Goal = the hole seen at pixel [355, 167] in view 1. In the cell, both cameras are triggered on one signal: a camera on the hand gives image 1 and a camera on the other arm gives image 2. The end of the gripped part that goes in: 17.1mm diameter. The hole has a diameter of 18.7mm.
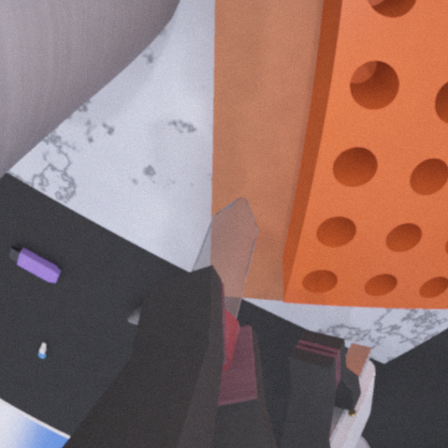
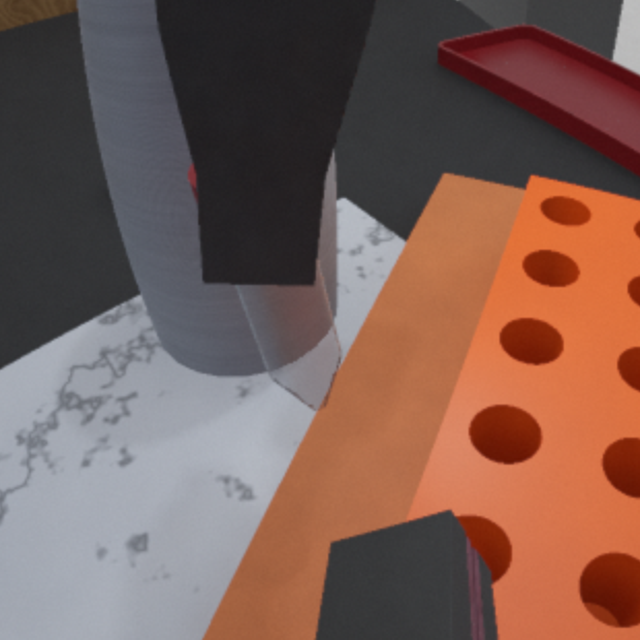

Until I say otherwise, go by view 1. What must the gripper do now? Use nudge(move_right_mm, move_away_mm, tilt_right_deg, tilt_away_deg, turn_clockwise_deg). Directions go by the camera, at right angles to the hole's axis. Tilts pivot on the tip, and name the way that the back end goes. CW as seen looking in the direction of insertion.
nudge(46.0, -1.6, 8, 0, 0)
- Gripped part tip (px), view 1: (242, 201)
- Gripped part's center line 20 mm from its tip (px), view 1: (231, 237)
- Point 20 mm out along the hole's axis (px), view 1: (366, 198)
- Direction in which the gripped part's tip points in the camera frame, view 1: [0.26, -0.64, 0.72]
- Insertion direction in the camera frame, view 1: [0.13, -0.64, 0.76]
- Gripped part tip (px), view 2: (318, 403)
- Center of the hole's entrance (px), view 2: (505, 433)
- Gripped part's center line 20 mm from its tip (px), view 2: (299, 344)
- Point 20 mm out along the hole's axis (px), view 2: (517, 381)
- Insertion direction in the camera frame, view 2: [-0.03, 0.67, 0.74]
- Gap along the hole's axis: 10.4 mm
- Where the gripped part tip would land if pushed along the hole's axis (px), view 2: (321, 430)
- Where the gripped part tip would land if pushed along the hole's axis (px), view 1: (243, 185)
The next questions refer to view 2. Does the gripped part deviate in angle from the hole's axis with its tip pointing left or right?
Right
